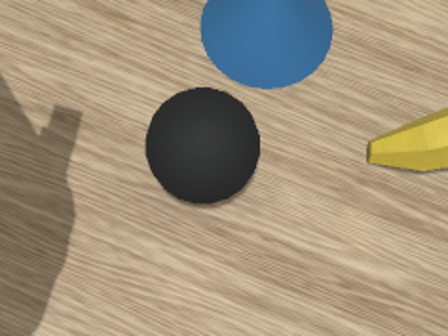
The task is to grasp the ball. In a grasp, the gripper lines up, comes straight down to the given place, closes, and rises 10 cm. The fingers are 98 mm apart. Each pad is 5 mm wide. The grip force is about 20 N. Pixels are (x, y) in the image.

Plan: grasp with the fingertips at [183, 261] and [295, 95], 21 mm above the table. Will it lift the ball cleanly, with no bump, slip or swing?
No
